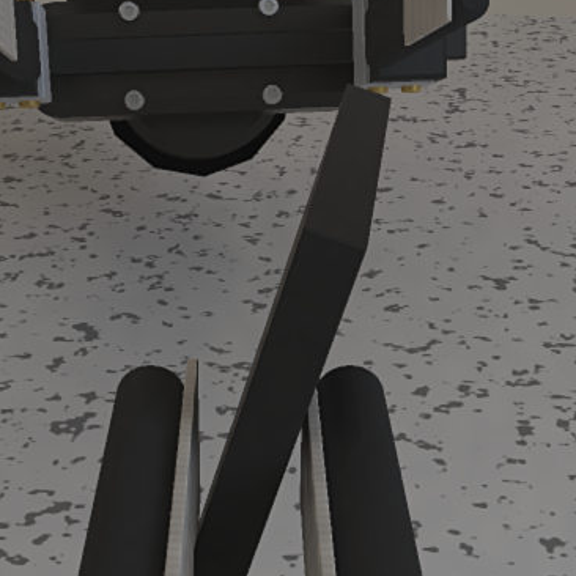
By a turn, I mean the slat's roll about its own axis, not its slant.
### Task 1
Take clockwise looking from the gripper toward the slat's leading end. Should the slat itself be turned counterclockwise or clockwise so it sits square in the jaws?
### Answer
counterclockwise
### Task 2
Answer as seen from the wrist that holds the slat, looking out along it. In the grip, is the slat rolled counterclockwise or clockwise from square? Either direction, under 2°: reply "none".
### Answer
clockwise
